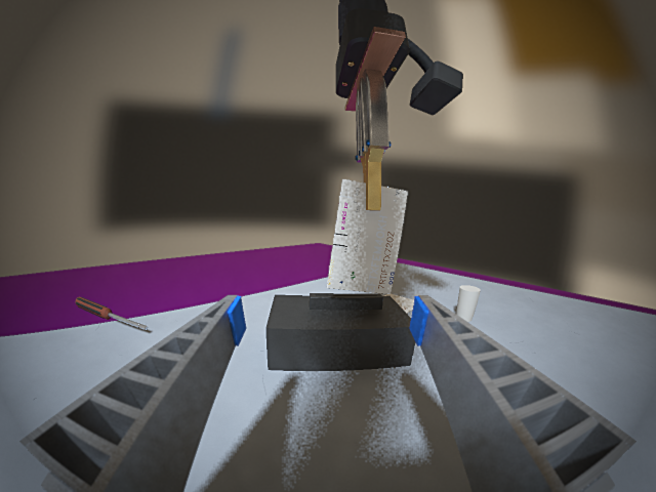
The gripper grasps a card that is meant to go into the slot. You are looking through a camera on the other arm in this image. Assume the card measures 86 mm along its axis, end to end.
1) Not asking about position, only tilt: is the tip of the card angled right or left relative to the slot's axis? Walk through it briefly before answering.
Tip at (359, 291)
50 mm back along its center line: (369, 230)
If it were straight, that would be at (364, 229)
The difference has a component of 5.5 px right
At about 1.28 px/mm, that's 5.5 / 1.28 = 4.3 mm
Its back end leans asin(4.3 / 50) = 5° that way, so its tip points left
Answer: Left

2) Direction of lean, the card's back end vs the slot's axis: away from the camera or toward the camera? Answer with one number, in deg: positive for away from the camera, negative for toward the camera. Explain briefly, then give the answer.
If it were straight, the card would be seen about 71° from end-on
It's seen about 74° from end-on
Its back end leans 74 - 71 = 3° away from the camera, so its tip points toward the camera
Answer: +3
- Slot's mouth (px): (346, 295)
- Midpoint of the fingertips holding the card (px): (372, 210)
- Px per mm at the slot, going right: 1.2
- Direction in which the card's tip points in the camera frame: [-0.14, 0.98, 0.12]
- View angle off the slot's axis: 70 degrees
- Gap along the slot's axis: 8.7 mm
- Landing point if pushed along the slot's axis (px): (358, 301)
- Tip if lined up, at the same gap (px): (347, 286)
